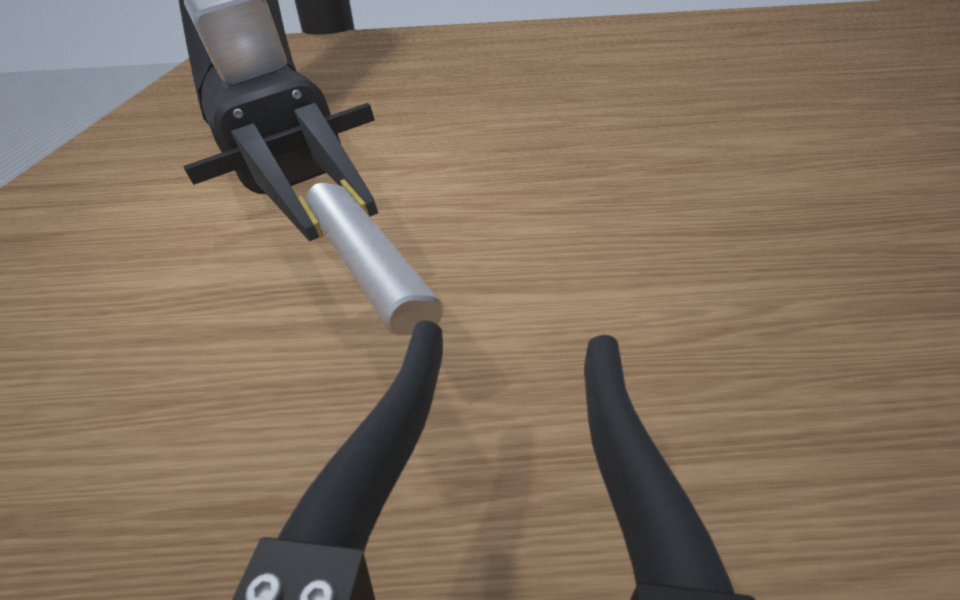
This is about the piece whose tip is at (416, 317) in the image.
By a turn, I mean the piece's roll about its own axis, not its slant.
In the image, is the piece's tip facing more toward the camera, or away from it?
toward
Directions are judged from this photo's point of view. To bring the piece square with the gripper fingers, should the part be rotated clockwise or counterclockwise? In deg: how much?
counterclockwise, 32°
